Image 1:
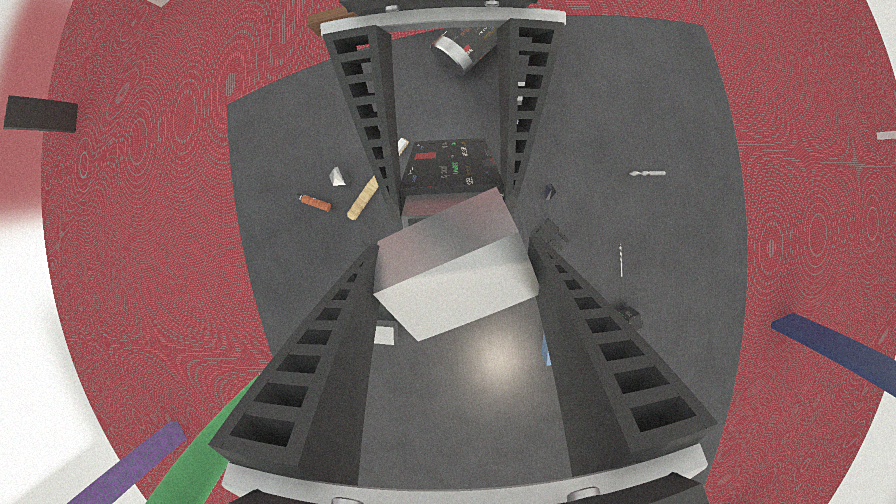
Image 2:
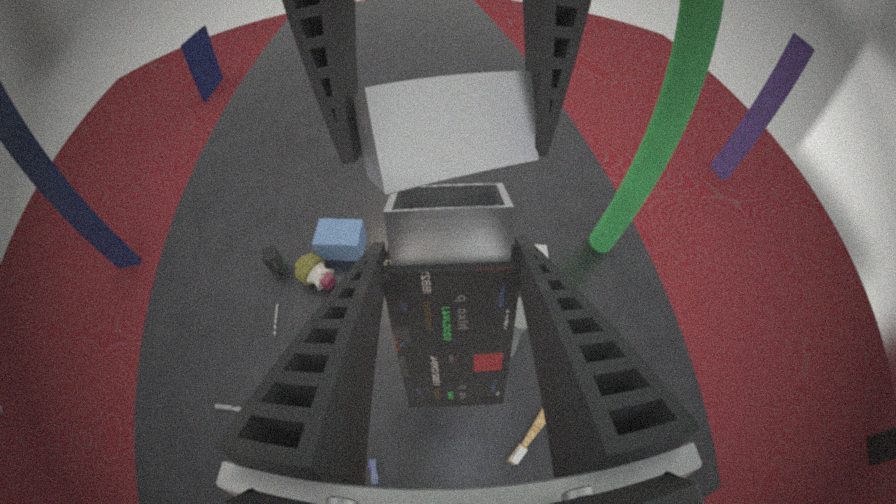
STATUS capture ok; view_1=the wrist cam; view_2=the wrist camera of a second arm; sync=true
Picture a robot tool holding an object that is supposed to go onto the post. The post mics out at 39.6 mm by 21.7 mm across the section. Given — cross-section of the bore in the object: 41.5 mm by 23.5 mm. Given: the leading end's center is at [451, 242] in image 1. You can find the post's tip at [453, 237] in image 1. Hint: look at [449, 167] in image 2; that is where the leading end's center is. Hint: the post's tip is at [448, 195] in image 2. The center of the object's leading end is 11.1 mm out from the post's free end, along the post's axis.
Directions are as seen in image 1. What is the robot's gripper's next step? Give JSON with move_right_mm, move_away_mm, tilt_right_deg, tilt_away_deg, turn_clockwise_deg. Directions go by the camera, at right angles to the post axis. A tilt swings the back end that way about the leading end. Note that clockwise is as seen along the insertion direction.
{"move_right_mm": 0.7, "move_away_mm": 4.8, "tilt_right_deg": -6, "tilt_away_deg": -5, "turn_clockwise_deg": 22}
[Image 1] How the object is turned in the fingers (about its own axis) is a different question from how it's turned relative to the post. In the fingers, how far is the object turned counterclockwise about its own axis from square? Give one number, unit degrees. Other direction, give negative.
22
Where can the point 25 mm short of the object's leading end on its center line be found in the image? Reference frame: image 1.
[461, 290]
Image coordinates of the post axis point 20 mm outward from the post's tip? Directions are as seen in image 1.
[454, 267]
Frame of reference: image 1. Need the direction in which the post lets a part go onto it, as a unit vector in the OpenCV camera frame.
[-0.02, -0.58, 0.81]
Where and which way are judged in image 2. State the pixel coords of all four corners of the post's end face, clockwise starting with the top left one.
[393, 187], [502, 183], [513, 207], [383, 212]
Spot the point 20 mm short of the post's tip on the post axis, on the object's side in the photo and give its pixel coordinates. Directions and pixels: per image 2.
[445, 136]
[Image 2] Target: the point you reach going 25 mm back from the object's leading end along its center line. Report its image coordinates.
[437, 85]
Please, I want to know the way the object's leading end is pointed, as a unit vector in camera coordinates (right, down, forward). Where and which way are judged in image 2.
[0.13, 0.87, 0.47]
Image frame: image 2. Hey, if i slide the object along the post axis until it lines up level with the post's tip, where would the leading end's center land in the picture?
[450, 201]
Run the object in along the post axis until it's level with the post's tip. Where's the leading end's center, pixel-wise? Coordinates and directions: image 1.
[451, 227]
